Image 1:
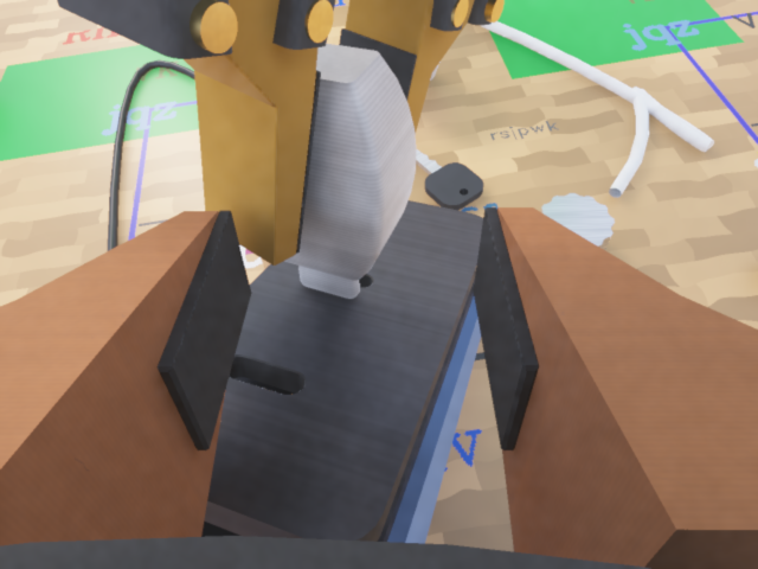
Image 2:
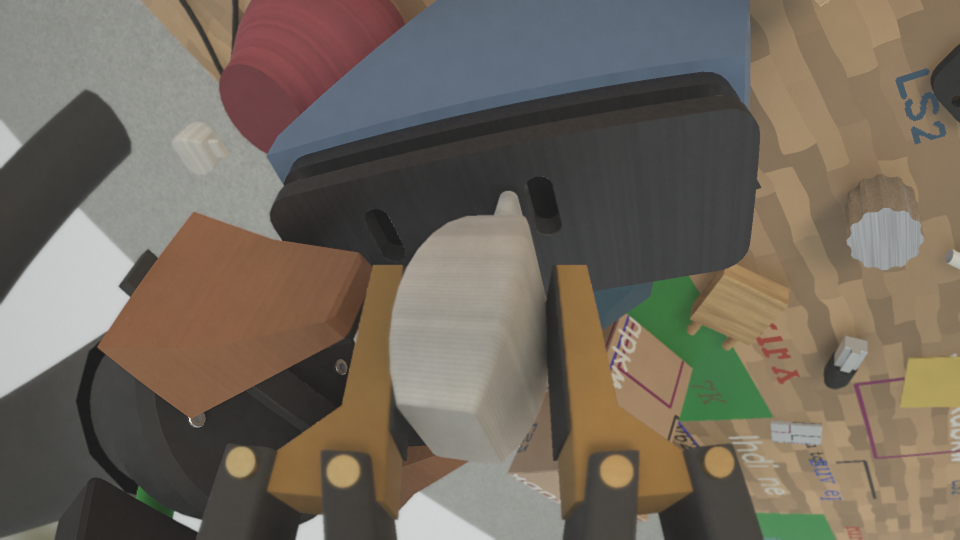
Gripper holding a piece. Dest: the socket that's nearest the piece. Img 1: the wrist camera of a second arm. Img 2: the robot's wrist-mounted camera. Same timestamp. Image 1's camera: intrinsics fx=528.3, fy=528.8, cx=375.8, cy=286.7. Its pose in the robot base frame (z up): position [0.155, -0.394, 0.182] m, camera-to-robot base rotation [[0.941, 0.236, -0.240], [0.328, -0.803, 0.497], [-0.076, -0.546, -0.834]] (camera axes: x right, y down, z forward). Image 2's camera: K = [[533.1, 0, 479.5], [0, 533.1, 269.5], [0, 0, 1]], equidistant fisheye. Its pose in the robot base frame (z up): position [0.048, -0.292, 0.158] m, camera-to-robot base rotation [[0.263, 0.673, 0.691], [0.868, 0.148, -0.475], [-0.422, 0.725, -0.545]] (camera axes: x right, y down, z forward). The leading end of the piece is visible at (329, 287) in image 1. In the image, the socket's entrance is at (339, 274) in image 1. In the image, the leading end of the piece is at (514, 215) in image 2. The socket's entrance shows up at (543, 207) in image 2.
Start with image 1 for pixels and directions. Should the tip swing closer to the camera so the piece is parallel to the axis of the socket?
Yes
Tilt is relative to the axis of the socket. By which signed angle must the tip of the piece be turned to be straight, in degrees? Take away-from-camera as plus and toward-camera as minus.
-11°
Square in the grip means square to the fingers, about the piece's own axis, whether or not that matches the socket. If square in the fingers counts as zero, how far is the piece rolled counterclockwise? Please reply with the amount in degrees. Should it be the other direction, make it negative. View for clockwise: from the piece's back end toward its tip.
+14
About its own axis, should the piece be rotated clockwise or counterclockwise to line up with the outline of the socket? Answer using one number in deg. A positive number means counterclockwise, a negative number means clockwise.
+2
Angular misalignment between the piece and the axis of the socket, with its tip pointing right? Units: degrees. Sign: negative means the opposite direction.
+4
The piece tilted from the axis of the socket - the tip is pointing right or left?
Right
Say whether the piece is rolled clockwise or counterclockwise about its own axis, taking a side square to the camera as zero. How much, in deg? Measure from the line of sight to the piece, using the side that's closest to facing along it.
Clockwise, 28°
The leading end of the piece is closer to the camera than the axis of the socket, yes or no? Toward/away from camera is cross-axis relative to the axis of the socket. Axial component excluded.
Yes
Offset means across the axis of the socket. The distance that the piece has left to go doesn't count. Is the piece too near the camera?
Yes
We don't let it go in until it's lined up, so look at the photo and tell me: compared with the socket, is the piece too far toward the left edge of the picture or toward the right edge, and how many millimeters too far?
Toward the left edge, 2 mm
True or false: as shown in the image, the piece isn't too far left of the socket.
False
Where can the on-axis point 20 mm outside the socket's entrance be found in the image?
(342, 194)
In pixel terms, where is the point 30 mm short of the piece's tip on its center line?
(318, 169)
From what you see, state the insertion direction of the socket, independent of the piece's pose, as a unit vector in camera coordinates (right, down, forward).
[-0.06, 0.82, 0.56]
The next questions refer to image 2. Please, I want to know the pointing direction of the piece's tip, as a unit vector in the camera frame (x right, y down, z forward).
[0.23, -0.74, 0.63]
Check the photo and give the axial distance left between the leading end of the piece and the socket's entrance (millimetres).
1 mm
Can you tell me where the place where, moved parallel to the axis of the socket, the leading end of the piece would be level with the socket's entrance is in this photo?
(514, 213)
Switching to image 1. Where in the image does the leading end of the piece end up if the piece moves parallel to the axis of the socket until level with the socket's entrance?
(329, 289)
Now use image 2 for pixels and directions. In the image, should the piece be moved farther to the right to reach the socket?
Yes
